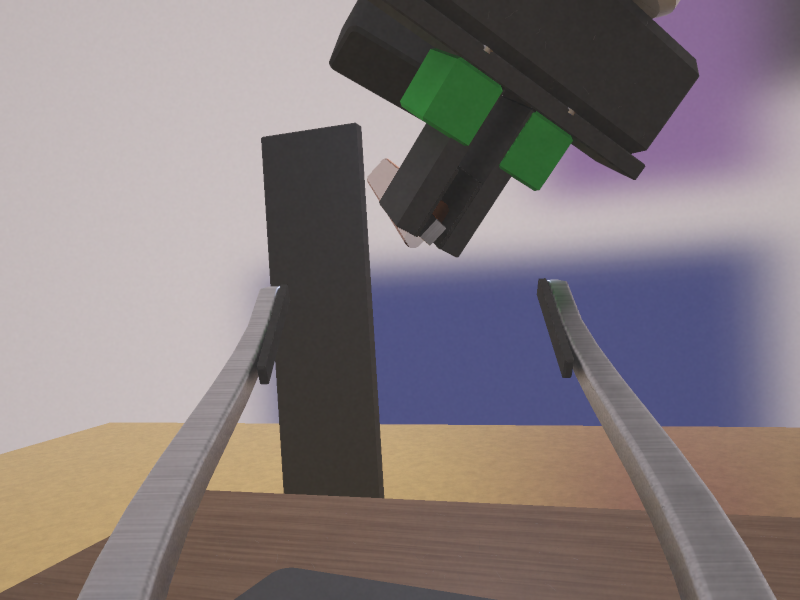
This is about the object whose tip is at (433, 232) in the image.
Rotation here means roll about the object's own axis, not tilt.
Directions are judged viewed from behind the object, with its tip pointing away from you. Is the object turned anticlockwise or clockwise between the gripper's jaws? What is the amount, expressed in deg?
Anticlockwise, 12.1°
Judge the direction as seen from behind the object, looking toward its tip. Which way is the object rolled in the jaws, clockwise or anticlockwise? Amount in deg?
Anticlockwise, 12.1°
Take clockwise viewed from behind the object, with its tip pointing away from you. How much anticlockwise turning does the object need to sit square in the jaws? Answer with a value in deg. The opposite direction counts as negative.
-12.1
